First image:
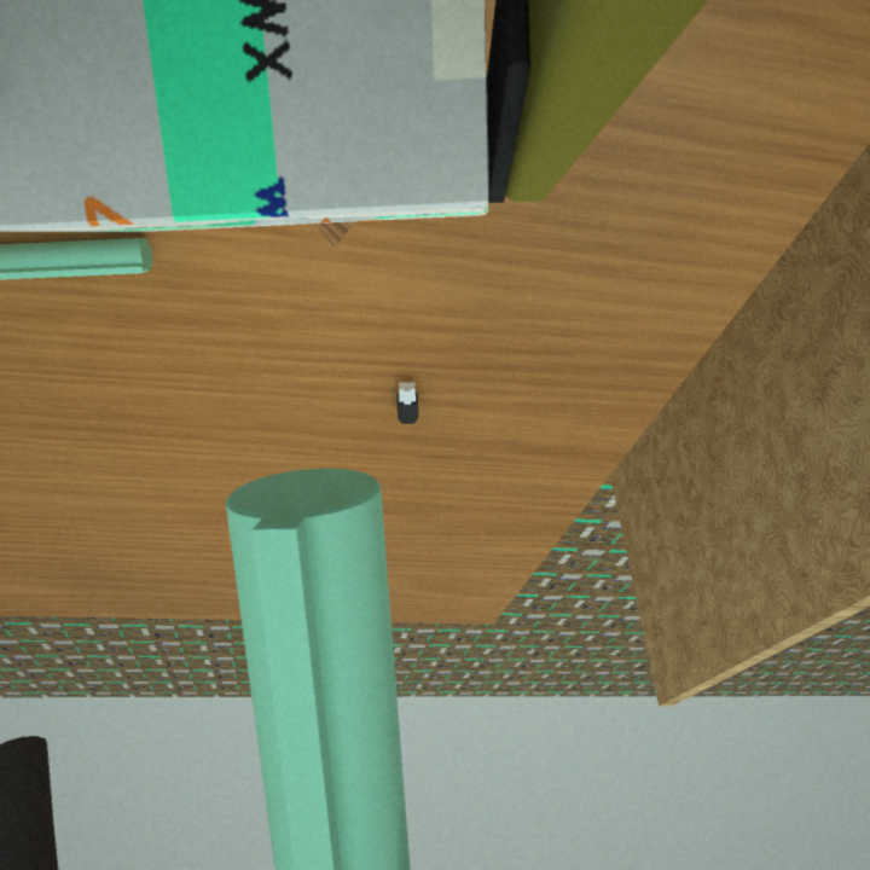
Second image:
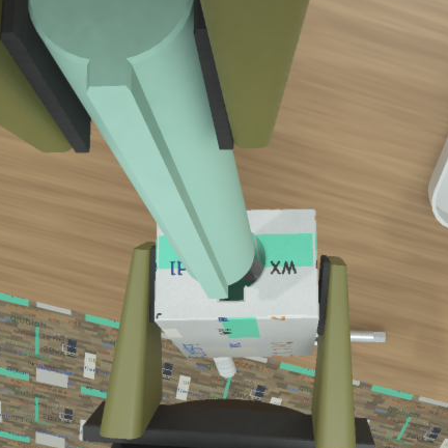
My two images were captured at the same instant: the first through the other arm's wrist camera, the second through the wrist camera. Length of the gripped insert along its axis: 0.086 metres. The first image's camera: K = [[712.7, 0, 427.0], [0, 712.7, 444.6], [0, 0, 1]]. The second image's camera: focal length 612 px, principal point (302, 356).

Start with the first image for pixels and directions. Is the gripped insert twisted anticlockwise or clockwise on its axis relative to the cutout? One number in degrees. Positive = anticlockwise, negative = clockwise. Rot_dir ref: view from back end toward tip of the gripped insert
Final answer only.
+1
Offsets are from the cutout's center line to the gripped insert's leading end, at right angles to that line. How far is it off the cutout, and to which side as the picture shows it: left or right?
2 mm to the left
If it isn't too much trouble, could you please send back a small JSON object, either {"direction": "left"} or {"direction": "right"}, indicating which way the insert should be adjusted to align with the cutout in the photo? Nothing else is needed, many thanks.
{"direction": "right"}
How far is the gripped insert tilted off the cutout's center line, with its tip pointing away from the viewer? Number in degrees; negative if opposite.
+2
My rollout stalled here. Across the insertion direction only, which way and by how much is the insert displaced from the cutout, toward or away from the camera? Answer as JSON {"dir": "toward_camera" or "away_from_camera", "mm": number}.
{"dir": "toward_camera", "mm": 10}
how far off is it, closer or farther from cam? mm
closer, 10 mm
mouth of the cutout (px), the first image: (299, 221)
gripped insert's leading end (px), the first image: (304, 488)
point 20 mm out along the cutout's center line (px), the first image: (314, 385)
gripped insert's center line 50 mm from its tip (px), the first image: (341, 840)
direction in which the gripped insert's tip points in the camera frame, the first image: [-0.06, -0.97, -0.25]
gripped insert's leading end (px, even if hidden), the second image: (218, 252)
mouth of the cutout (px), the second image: (231, 257)
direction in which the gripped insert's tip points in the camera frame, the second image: [0.00, 0.16, 0.99]
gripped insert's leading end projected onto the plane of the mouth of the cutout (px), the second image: (230, 289)
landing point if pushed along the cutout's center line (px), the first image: (277, 220)
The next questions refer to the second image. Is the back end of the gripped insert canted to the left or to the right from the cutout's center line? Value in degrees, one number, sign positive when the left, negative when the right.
+1
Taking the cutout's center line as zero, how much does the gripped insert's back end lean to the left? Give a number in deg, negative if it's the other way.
+1
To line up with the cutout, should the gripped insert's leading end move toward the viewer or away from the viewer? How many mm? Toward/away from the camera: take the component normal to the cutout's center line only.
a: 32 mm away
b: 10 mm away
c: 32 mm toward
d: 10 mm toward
b
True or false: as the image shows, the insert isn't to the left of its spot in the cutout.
False
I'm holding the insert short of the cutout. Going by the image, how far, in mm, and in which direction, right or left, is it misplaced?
3 mm, left
